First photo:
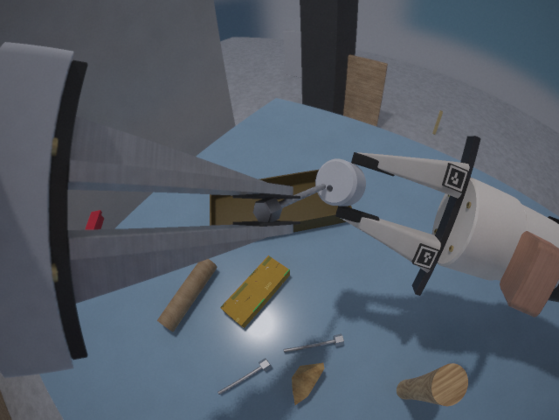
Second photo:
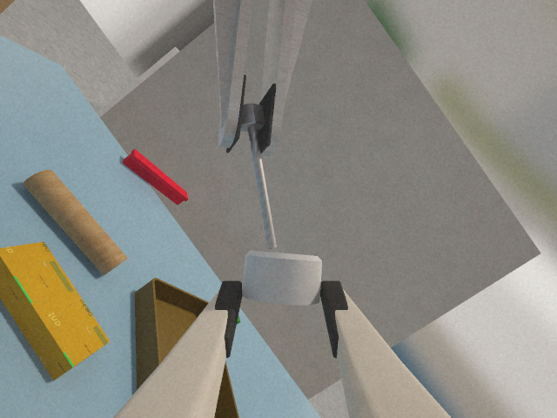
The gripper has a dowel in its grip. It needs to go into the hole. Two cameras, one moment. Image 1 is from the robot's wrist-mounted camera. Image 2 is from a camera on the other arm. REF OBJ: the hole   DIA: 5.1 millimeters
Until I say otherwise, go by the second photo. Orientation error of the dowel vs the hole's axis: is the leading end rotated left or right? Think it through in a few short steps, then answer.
Leading end at (272, 248)
50 mm back along its center line: (254, 141)
If it were straight, that would be at (281, 144)
The difference has a component of 26.8 px left
At about 2.11 px/mm, that's 26.8 / 2.11 = 12.7 mm
Its back end leans asin(12.7 / 50) = 15° that way, so its leading end points right
So: right
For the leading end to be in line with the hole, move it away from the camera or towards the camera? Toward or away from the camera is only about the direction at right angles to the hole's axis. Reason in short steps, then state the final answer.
The second photo: leading end at (272, 248), hole at (271, 252)
The first photo: leading end at (323, 186), hole at (329, 188)
Let g be the gap along the axis, d the offset away from the second photo's camera, and s the offset to the right in the second photo
s ≈ 0.4 mm
In the second photo it looks 1.8 mm out along the axis: 1.0 g = 1.8
In the first photo it looks 4.3 mm out along the axis: 0.49 g + 0.86 d - 0.16 s = 4.3
Solving: g = 1.8 mm, d = 4.0 mm
So: towards
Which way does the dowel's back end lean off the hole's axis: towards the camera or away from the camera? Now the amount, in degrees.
6° towards
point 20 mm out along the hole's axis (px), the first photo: (314, 186)
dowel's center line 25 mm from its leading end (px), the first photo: (305, 194)
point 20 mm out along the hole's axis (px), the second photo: (275, 207)
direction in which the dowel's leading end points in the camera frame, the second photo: [0.17, 0.98, -0.03]
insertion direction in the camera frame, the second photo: [-0.08, 0.99, -0.15]
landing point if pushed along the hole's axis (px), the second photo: (272, 252)
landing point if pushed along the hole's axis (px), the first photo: (325, 186)
